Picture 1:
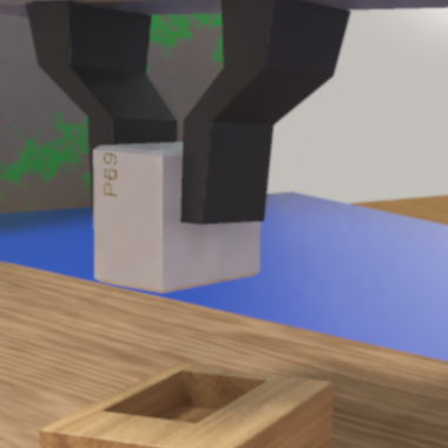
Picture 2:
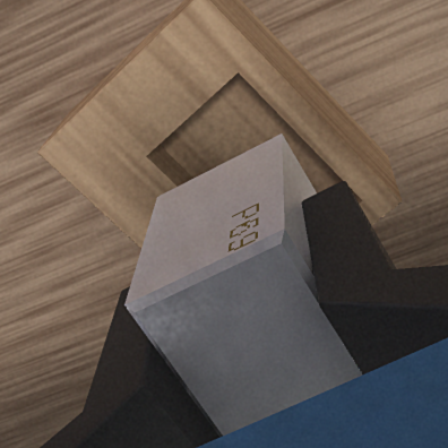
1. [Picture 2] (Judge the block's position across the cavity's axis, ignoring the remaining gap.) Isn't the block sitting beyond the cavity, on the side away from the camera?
No
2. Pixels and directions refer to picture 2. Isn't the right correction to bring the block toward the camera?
No
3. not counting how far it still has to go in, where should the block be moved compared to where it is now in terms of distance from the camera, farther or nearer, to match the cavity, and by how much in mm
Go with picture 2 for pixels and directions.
farther, 0.8 mm
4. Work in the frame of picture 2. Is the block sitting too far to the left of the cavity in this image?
No
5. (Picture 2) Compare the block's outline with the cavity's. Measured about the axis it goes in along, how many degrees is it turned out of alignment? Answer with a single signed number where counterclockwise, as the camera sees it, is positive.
-14 degrees
